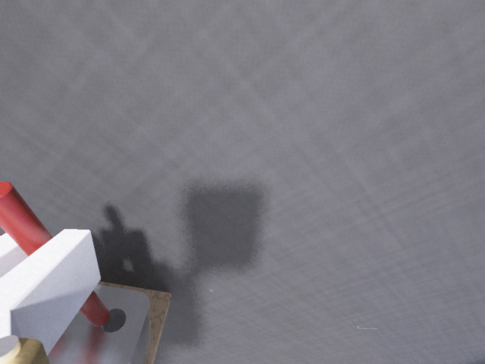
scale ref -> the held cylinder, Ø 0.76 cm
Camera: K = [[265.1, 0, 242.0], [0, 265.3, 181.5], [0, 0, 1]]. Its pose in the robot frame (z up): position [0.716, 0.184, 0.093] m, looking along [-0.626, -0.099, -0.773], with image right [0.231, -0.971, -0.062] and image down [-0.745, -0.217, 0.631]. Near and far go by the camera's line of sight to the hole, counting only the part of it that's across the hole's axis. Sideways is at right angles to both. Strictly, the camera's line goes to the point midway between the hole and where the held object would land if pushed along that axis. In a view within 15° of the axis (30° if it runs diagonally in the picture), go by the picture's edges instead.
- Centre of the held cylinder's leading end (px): [101, 317]
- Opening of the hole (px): [113, 320]
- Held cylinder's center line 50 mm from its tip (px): [43, 249]
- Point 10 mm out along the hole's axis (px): [111, 309]
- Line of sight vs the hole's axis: 24°
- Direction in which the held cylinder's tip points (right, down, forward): [0.01, 0.76, 0.65]
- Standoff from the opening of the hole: 0.9 mm
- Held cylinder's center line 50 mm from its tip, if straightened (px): [81, 249]
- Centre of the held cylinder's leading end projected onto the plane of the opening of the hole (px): [101, 318]
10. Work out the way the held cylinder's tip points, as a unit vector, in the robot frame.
[-0.97, -0.24, -0.03]
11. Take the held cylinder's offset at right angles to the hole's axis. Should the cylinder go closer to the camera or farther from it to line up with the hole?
Closer
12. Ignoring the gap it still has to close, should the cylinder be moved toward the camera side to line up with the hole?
Yes
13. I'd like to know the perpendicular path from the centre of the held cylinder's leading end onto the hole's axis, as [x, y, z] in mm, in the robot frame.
[0.1, -5.1, -0.2]
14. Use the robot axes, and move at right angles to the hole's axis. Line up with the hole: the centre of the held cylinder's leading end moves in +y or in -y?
-y
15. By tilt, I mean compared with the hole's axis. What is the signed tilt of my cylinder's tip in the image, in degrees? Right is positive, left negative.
11°
